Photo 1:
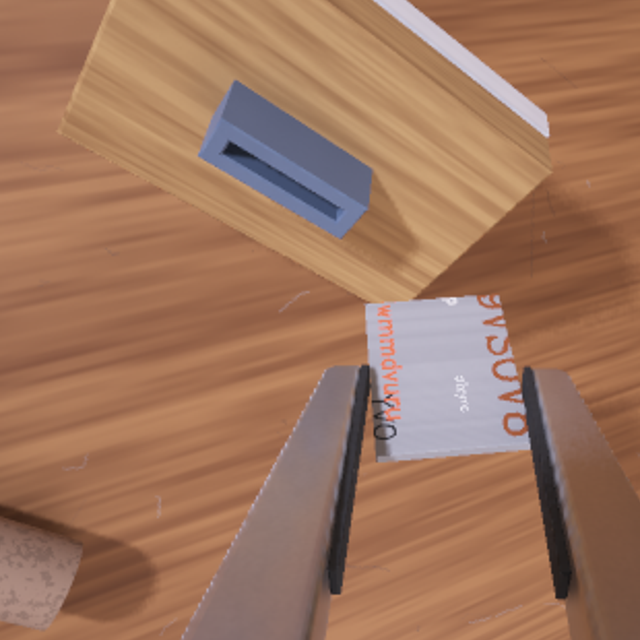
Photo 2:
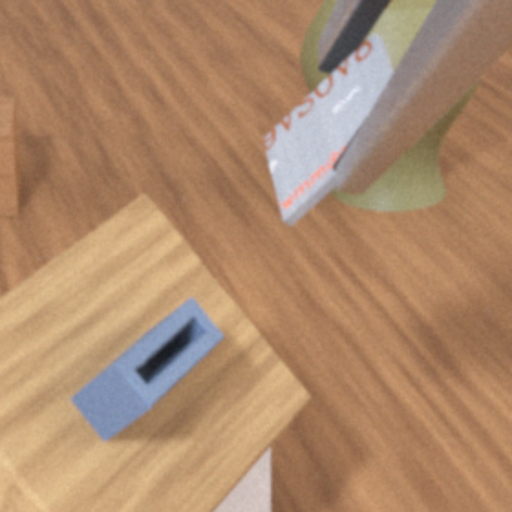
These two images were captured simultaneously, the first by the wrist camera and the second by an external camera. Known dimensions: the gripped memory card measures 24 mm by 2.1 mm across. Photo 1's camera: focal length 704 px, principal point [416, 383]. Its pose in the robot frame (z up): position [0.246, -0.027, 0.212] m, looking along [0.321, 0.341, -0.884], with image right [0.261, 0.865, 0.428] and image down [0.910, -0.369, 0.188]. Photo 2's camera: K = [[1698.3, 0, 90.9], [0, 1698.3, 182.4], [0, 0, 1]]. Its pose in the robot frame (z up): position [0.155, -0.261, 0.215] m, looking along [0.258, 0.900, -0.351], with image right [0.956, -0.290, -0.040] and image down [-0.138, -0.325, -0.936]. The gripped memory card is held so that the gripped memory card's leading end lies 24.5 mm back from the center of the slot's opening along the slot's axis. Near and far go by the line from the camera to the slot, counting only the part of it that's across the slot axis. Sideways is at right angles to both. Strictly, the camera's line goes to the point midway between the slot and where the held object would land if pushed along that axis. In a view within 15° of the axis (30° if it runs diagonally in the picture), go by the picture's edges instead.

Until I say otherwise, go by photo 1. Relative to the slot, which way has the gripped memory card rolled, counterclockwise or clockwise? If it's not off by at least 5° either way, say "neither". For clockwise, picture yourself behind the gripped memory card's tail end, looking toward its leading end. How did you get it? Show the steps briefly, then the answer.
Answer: Across its leading end, its midline runs from [365, 307] to [497, 297]
Matched to the slot, that would run from [377, 276] to [480, 326]
So it's rolled about 38° counterclockwise
=> Counterclockwise

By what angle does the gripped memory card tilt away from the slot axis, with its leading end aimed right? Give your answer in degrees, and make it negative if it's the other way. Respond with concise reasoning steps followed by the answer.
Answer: Leading end at [431, 302]
30 mm back along its center line: [452, 442]
If it were straight, that would be at [429, 441]
The difference has a component of 23.4 px right
At about 6.42 px/mm, that's 23.4 / 6.42 = 3.6 mm
Its tail end leans asin(3.6 / 30) = 7° that way, so its leading end points left
=> -7

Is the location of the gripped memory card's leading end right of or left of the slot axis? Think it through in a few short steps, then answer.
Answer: Leading end at [431, 302], slot at [285, 184]
Gap along the axis ≈ 24.5 mm
Pushed straight in, it lands at [433, 215]
Its miss has a component of 150.5 px right
Scale that way ≈ 5.08 px/mm
Offset = 150.5 / 5.08 = 29.6 mm
=> Right

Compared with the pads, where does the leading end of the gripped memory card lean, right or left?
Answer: Left

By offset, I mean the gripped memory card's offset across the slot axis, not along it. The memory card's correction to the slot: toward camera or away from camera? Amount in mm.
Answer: Toward camera, 2.2 mm.
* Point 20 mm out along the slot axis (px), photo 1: [269, 253]
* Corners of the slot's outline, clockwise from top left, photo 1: [229, 143], [344, 212], [335, 222], [222, 155]
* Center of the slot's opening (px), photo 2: [173, 349]
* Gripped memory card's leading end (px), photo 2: [276, 181]
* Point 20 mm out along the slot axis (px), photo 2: [243, 295]
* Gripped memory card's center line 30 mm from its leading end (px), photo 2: [384, 80]
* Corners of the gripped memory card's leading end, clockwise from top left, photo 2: [262, 139], [270, 144], [290, 226], [282, 222]
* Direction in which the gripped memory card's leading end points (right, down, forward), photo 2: [-0.61, 0.62, 0.49]
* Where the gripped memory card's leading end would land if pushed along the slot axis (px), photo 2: [194, 247]

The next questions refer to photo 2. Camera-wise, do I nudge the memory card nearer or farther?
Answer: nearer

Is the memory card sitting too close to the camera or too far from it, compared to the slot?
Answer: Too far
